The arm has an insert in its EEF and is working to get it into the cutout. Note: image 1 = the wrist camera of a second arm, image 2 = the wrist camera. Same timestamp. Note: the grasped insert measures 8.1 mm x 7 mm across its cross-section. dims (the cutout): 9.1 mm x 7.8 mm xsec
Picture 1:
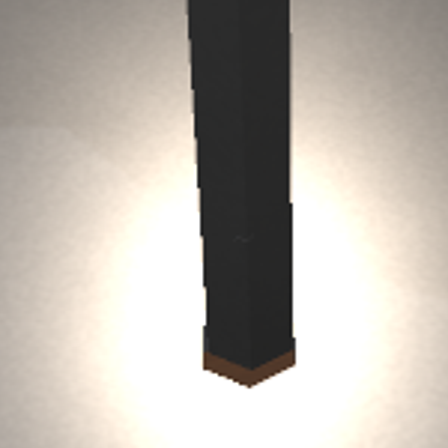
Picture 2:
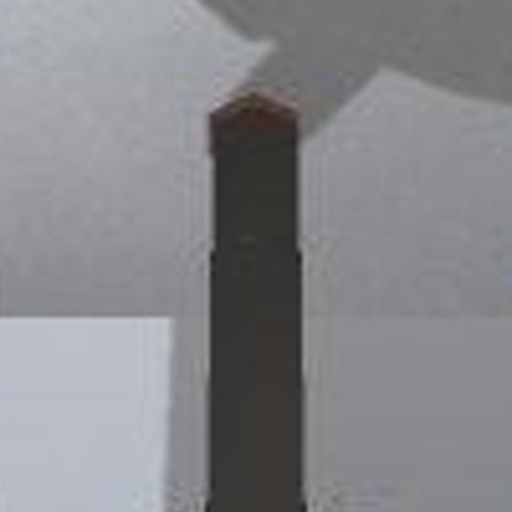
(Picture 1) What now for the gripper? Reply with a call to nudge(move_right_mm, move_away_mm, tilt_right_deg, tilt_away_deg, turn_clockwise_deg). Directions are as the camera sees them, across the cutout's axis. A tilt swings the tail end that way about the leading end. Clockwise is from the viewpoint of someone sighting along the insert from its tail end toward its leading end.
nudge(-0.2, -0.3, 0, 0, 0)
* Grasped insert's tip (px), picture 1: (249, 335)
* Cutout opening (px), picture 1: (248, 345)
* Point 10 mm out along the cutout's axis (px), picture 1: (245, 267)
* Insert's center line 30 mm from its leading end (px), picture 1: (240, 71)
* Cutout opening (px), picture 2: (254, 134)
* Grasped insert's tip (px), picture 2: (256, 139)
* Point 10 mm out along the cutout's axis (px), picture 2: (253, 213)
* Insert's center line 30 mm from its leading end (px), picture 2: (256, 399)
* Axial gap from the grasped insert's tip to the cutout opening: 1 mm
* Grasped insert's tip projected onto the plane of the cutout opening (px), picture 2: (256, 131)
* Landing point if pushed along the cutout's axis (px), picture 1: (250, 343)
